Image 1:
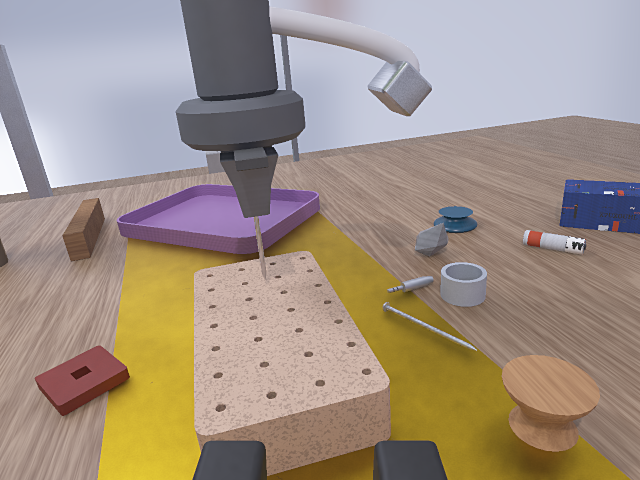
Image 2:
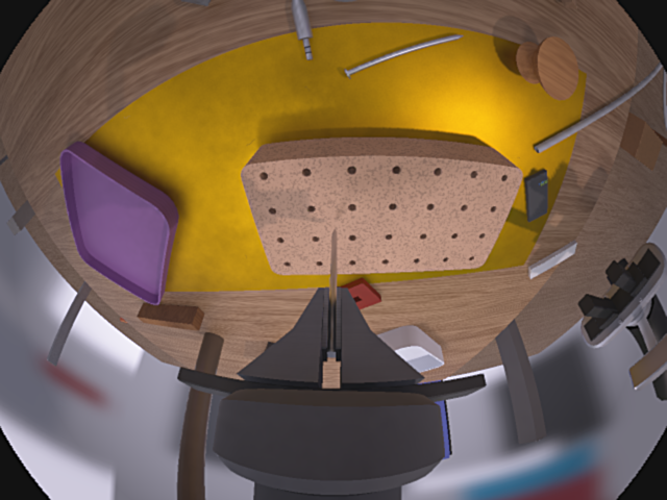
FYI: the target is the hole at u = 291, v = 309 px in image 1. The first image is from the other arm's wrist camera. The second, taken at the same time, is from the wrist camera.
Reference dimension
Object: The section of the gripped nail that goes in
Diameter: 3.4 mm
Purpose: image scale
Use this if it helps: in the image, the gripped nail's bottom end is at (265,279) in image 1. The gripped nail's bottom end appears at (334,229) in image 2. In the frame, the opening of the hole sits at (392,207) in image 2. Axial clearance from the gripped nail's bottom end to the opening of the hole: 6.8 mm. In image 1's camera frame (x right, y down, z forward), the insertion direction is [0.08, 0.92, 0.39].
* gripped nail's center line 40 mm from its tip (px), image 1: (257,227)
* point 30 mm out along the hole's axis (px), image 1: (285,268)
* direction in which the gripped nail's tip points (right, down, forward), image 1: [0.08, 0.92, 0.39]
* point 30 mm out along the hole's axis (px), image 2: (402,240)
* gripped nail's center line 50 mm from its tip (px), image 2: (332,298)
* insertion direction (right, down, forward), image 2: [0.02, -0.70, 0.71]
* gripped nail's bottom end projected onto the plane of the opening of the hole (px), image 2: (334,222)
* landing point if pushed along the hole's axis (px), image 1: (266,287)
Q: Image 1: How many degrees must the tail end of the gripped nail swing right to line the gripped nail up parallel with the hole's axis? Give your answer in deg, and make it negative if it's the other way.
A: 0
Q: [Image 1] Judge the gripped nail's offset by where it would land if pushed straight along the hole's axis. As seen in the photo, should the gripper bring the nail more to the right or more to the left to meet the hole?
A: It should bring it more to the right.
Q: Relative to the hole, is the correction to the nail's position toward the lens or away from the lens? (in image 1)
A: Toward the lens
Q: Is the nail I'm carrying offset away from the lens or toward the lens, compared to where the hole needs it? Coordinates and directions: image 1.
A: It's offset away from the lens.
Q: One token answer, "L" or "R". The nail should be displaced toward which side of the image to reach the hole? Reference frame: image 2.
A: R
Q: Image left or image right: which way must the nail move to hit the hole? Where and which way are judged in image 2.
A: Image right
